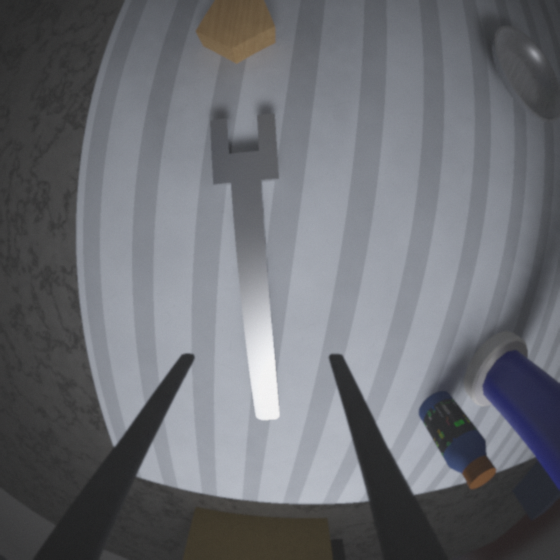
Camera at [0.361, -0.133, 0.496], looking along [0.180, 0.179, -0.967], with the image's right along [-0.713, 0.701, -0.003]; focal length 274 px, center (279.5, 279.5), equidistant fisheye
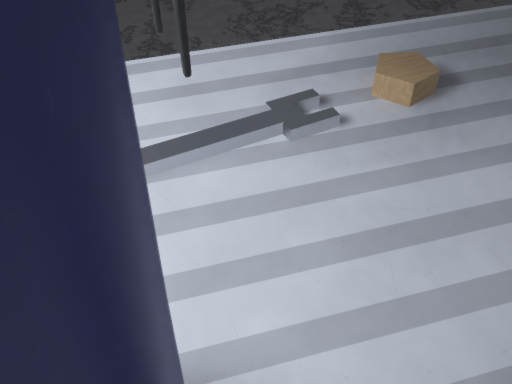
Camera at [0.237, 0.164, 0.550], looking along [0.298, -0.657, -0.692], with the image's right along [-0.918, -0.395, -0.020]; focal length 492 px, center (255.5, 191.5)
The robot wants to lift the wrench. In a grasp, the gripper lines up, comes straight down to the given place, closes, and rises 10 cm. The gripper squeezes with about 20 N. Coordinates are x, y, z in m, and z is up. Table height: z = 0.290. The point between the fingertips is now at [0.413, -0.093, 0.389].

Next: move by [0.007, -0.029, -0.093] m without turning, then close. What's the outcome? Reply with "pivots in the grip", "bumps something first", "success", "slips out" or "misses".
success

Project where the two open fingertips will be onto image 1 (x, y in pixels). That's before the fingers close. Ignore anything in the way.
[196, 276] and [276, 275]

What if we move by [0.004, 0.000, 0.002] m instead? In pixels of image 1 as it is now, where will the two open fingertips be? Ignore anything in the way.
[188, 364] and [322, 365]

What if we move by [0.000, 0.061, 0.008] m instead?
[285, 436] and [399, 426]

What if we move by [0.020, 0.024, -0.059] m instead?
[227, 352] and [316, 352]

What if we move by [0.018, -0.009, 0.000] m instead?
[161, 365] and [287, 369]

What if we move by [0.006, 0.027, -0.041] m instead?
[240, 357] and [338, 356]

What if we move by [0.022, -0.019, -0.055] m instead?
[177, 314] and [269, 315]

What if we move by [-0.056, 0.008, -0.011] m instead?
[293, 281] and [419, 279]

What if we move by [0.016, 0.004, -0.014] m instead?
[190, 365] and [305, 367]
